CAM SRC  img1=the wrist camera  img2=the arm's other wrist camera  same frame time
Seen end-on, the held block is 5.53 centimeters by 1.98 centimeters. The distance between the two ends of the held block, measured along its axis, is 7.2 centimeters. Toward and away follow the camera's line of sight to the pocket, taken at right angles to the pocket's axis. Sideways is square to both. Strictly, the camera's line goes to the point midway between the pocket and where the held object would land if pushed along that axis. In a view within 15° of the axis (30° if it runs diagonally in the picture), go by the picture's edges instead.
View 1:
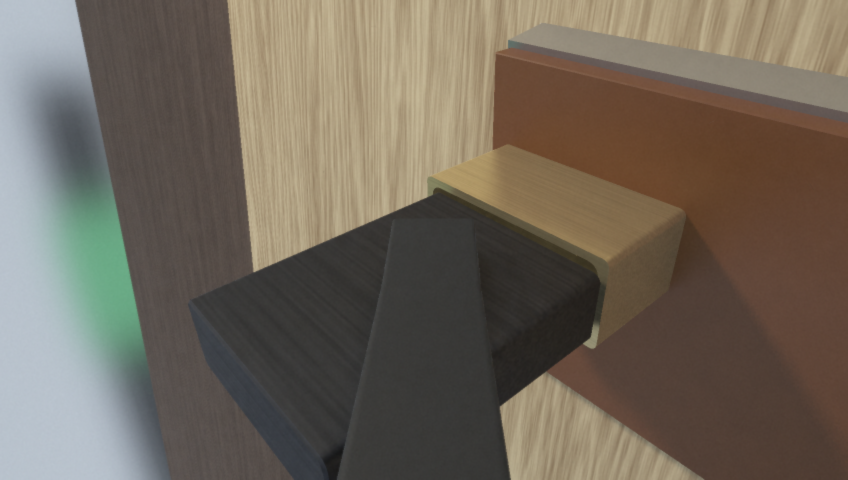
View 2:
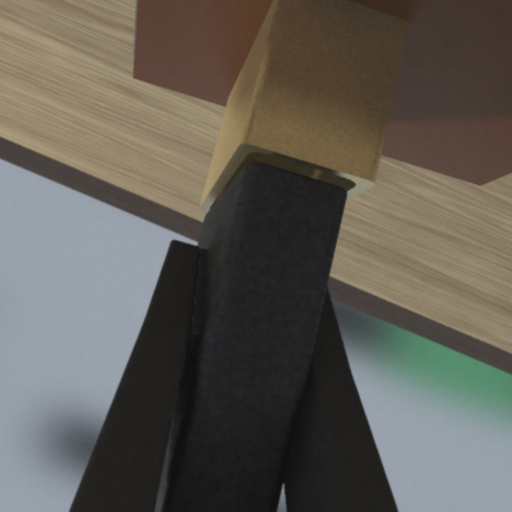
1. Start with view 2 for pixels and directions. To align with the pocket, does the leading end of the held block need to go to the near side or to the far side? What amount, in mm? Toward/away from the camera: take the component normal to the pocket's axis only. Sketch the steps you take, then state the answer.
View 2: leading end at (264, 204), pocket at (270, 199)
View 1: leading end at (507, 259), pocket at (503, 255)
Let g be the gap along the axis, d the offset away from view 2's camera, and s the offset to the right in view 2
s ≈ -0.9 mm
In view 2 it looks 1.4 mm out along the axis: 0.96 g + 0.27 d = 1.4
In view 1 it looks 1.4 mm across the axis (down is positive): -0.58 d + 0.82 s = 1.4
Solving: g = 2.5 mm, d = -3.7 mm
So: Far side, 3.7 mm

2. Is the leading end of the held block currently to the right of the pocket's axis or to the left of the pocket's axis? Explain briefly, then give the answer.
Leading end at (264, 204), pocket at (270, 199)
Gap along the axis ≈ 2.5 mm
Pushed straight in, it lands at (267, 193)
Its miss has a component of 4.1 px left
Scale that way ≈ 4.41 px/mm
Offset = 4.1 / 4.41 = 0.9 mm
So: Left
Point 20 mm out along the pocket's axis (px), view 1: (448, 285)
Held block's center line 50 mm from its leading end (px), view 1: (347, 349)
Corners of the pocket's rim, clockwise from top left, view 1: (432, 184), (599, 266), (588, 339), (434, 247)
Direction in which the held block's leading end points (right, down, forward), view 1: [0.76, -0.37, 0.54]
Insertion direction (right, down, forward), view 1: [0.76, -0.37, 0.54]
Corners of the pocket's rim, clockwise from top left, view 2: (251, 149), (361, 182), (283, 232), (207, 210)
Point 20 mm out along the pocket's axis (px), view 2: (249, 283)
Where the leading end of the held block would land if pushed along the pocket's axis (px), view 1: (513, 255)

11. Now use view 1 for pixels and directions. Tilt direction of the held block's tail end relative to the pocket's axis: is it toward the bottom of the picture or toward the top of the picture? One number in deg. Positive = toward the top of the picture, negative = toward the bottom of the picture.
0
